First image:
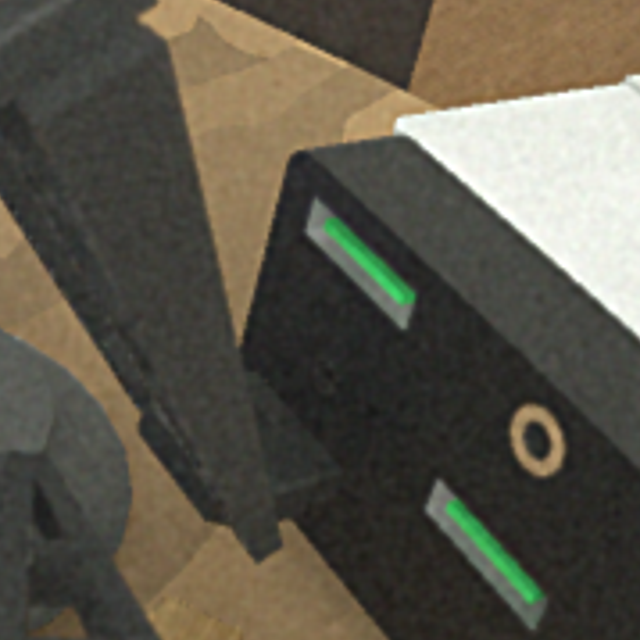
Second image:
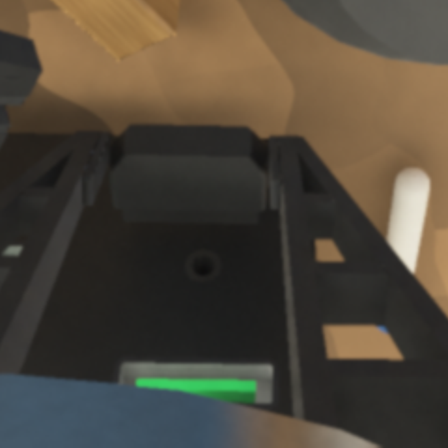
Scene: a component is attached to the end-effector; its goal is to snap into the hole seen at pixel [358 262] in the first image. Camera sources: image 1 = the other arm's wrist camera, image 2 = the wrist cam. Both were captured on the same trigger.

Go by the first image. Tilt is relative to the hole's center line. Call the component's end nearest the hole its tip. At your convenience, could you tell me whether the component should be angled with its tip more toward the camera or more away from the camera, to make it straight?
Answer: Toward
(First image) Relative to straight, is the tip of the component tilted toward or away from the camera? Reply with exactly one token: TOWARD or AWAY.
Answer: AWAY
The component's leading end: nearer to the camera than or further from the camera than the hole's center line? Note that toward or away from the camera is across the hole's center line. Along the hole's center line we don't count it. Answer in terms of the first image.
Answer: further
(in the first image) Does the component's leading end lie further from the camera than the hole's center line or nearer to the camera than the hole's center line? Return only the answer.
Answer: further
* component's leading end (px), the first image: [294, 432]
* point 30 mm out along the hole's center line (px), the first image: [202, 297]
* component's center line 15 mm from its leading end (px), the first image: [222, 450]
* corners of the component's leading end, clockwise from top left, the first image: [256, 369], [344, 471], [333, 498], [247, 397]
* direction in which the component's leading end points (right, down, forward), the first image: [0.85, -0.12, 0.51]
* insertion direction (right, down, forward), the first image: [0.87, -0.17, 0.47]
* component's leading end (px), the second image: [192, 209]
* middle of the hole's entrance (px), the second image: [196, 382]
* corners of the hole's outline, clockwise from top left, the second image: [121, 363], [272, 365], [272, 403], [116, 401]
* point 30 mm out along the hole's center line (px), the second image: [193, 297]
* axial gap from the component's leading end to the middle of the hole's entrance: 0.6 cm
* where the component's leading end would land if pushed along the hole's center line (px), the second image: [192, 225]
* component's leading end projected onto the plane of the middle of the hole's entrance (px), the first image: [319, 425]
